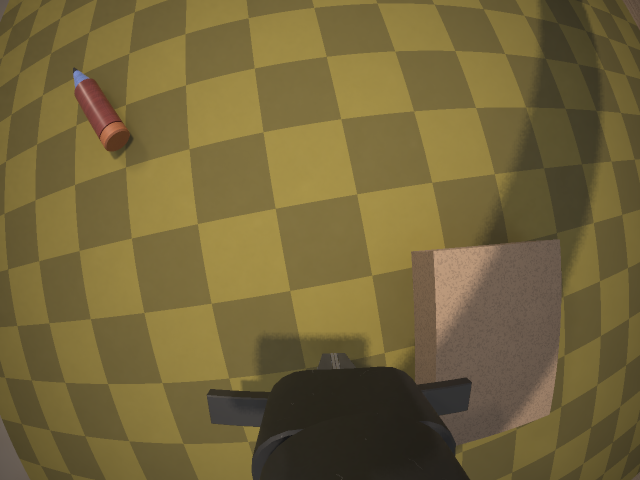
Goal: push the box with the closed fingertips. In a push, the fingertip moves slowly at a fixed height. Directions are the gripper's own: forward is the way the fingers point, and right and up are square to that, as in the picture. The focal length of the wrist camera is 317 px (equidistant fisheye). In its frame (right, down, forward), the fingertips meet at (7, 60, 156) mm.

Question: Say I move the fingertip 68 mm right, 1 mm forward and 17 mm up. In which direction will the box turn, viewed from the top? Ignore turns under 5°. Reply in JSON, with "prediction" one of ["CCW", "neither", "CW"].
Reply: {"prediction": "CW"}

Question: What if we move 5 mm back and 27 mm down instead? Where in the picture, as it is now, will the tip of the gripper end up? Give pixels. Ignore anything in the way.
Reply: (334, 406)

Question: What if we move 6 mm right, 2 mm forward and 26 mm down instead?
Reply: (345, 398)

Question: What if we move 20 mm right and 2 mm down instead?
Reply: (371, 358)

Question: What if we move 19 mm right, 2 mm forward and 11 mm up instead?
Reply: (368, 333)
